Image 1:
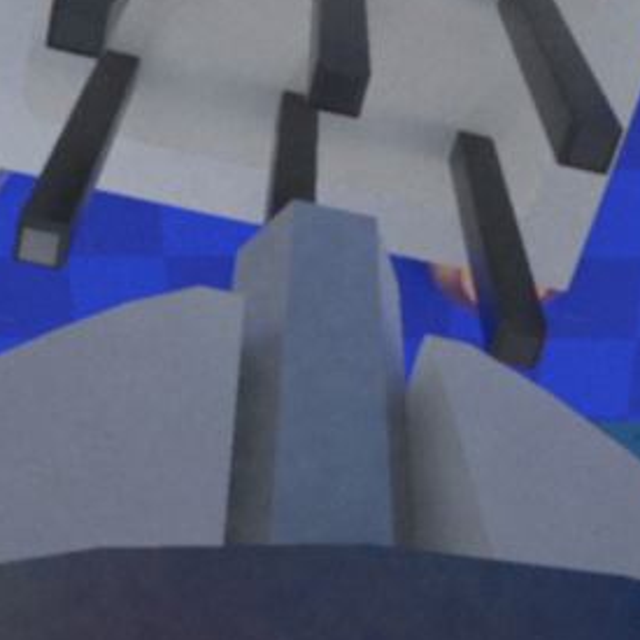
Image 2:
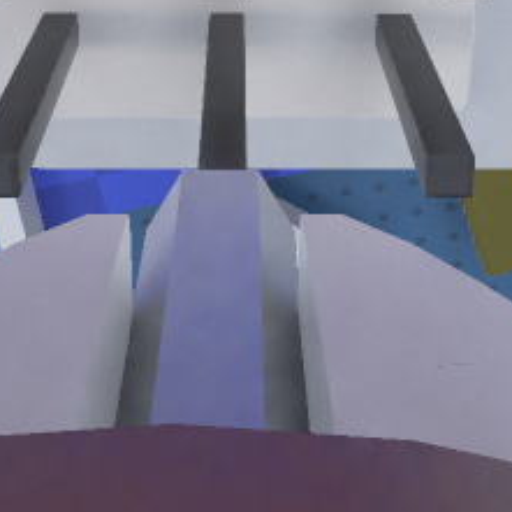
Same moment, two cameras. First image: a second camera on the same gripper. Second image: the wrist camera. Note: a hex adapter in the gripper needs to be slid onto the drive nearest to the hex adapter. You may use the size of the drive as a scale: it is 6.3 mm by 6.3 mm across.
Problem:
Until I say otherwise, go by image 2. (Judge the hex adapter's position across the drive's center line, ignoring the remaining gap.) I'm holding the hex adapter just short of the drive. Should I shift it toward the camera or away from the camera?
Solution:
I should shift it away from the camera.

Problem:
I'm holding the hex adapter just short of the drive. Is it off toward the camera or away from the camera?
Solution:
It's off toward the camera.

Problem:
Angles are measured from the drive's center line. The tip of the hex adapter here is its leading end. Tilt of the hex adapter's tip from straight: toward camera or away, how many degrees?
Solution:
Away, 2°

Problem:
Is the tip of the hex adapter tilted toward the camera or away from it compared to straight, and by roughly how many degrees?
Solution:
Away from the camera, 2°

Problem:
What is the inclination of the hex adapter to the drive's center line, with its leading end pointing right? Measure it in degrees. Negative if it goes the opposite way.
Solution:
0
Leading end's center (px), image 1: (318,267)
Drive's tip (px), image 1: (338,91)
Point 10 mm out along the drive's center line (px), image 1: (339,126)
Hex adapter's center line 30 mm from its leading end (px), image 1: (311,480)
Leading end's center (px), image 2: (220,228)
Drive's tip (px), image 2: (222,179)
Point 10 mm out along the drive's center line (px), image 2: (221,216)
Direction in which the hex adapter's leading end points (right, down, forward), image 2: [0.01, -0.32, 0.95]
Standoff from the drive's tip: 27.0 mm
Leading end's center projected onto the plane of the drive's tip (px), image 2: (223,125)
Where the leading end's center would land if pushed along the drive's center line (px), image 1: (321,151)
